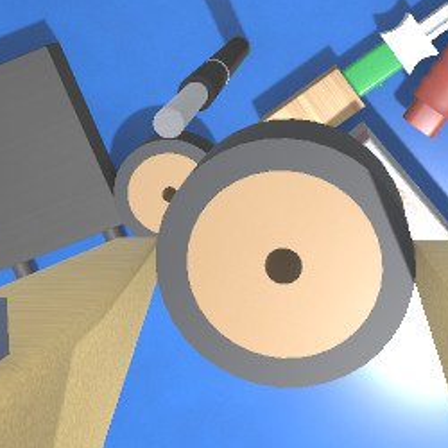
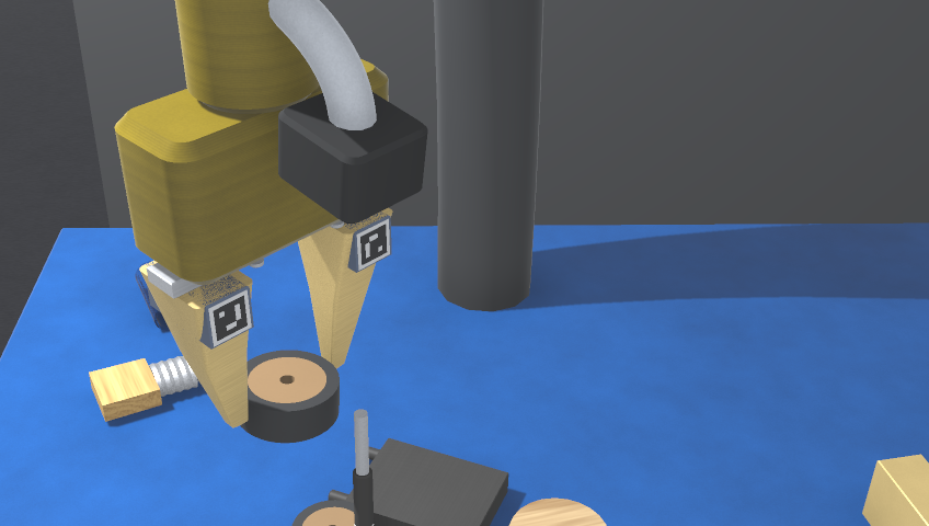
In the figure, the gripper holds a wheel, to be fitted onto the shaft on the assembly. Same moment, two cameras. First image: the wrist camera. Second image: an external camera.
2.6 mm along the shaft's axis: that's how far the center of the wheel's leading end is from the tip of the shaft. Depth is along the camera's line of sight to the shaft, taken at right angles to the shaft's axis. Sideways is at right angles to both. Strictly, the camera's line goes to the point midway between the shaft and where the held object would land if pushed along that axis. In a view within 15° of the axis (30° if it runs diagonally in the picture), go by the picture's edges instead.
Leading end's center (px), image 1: (291, 229)
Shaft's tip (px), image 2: (360, 413)
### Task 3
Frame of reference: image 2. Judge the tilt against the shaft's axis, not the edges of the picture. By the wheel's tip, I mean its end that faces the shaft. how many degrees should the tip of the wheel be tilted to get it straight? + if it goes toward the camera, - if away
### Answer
-2.0°
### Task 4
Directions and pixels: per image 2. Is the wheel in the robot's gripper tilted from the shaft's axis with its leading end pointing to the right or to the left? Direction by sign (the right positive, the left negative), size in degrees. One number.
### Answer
-2.7
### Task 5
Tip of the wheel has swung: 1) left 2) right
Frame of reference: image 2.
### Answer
1
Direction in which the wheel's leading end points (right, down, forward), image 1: [0.08, -0.13, 0.99]
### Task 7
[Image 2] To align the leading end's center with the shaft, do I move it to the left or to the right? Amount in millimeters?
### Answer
Right, 27 mm
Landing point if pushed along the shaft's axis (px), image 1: (291, 224)
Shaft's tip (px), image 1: (168, 123)
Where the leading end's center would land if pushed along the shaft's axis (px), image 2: (288, 417)
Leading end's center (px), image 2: (287, 411)
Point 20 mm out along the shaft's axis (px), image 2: (359, 371)
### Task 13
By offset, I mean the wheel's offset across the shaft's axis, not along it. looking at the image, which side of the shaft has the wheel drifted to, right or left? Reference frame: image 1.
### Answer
right
